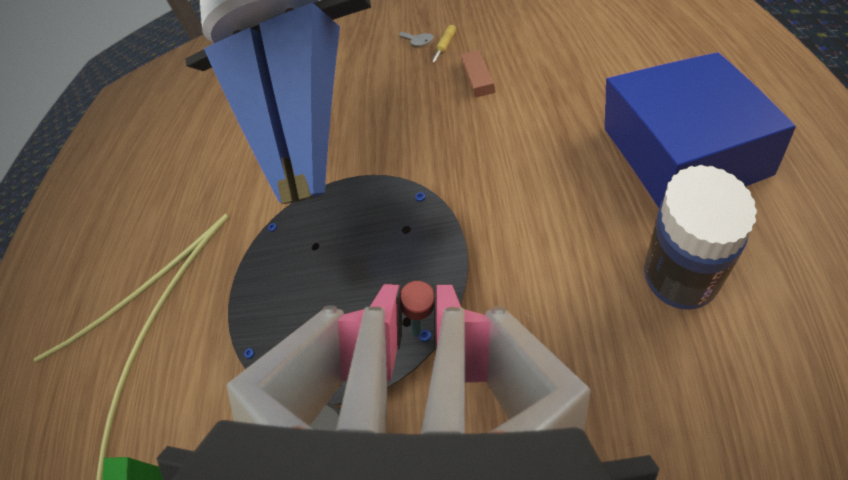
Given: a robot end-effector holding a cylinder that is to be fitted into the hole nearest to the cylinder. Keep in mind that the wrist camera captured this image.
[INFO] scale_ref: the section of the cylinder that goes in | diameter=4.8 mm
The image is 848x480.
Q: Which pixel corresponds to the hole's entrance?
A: (407, 321)
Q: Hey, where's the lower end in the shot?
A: (416, 331)
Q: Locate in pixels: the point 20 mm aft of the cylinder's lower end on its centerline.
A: (416, 316)
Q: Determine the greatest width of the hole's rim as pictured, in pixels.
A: 11
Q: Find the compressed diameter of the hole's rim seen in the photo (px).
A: 9
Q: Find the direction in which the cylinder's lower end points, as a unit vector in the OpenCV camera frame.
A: [-0.04, 0.54, 0.84]
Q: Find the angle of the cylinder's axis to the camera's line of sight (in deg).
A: 20.1
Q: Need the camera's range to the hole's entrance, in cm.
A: 22.2 cm
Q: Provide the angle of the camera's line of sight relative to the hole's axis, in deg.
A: 30.0
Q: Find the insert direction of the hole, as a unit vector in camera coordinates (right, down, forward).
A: [0.24, 0.57, 0.78]
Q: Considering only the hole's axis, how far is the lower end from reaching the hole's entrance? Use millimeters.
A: 2.8 mm
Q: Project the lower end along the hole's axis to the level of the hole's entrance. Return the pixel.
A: (417, 334)
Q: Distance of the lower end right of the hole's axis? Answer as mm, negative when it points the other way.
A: 5.6
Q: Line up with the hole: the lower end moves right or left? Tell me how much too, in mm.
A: 5.6 mm left
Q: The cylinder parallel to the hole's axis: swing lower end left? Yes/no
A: No
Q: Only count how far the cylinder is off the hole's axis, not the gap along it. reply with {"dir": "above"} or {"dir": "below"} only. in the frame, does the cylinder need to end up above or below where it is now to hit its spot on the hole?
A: {"dir": "above"}
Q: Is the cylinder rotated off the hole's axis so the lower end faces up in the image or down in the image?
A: Up
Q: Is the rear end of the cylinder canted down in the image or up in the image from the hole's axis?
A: Down
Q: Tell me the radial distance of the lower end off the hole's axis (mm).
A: 9.1
